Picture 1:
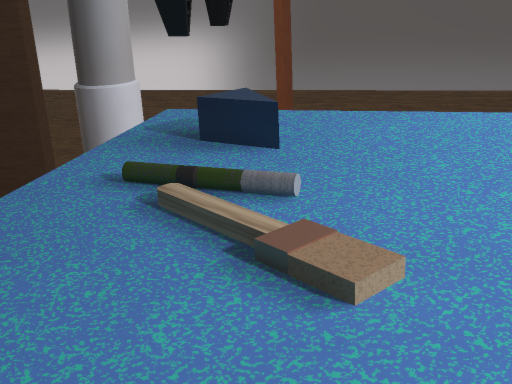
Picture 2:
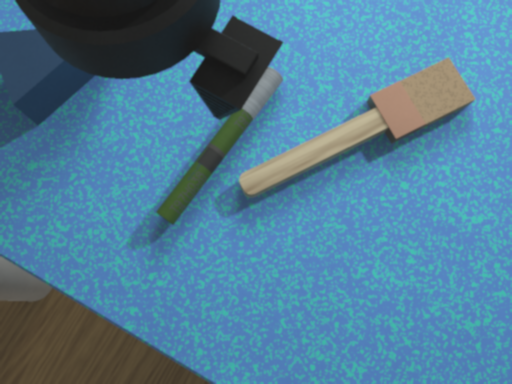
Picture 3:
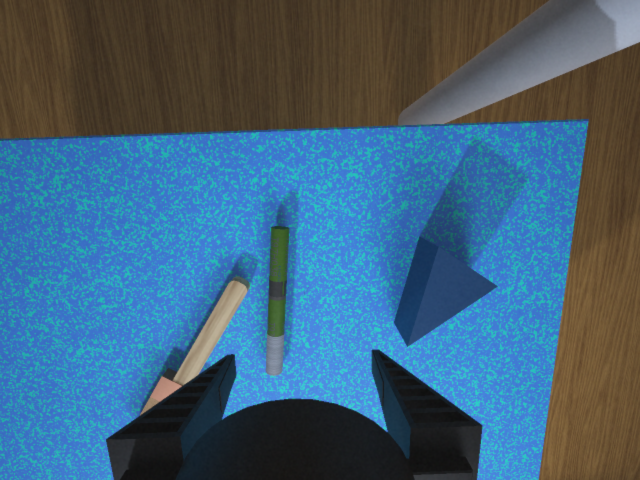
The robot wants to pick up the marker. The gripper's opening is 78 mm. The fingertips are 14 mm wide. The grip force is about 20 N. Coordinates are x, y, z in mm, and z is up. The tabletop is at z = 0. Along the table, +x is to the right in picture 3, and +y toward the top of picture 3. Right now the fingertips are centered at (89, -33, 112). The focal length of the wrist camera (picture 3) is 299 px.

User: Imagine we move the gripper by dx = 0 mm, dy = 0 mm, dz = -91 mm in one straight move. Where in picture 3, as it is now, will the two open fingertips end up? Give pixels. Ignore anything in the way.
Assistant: (262, 300) and (351, 298)

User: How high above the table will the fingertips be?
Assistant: 21 mm

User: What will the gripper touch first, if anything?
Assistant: Nothing
